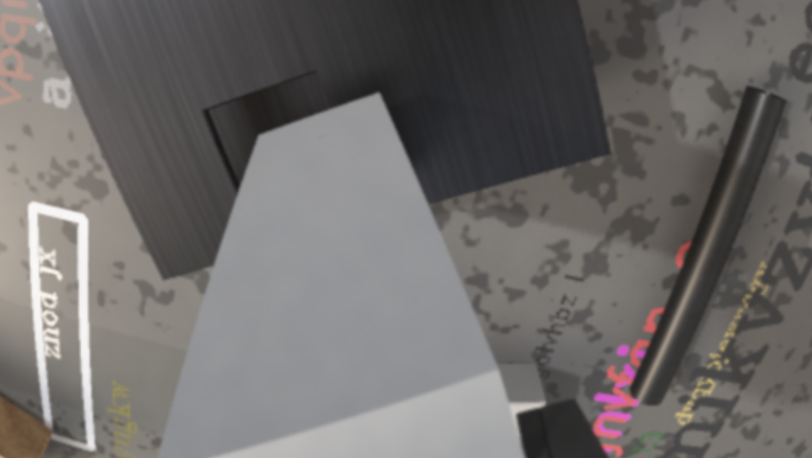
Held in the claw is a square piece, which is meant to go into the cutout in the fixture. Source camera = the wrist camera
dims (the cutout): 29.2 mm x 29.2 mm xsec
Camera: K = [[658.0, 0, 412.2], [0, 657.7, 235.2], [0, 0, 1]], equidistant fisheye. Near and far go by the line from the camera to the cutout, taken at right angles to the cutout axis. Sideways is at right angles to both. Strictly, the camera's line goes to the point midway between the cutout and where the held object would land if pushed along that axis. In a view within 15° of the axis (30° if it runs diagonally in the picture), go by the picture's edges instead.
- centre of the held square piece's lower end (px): (339, 171)
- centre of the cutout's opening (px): (279, 147)
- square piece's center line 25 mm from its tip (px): (343, 211)
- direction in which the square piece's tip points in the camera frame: [-0.13, -0.39, 0.91]
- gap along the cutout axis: 13.8 mm
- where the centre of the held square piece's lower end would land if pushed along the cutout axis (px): (345, 151)

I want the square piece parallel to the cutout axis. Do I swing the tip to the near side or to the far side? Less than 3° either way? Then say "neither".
near side

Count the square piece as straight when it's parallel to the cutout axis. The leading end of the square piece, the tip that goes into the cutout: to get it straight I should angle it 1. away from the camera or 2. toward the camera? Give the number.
2

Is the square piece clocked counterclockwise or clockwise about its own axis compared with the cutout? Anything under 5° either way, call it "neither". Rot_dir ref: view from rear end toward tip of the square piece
neither

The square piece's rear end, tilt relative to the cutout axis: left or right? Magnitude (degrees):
right, 6°

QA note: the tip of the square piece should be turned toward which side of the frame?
Right
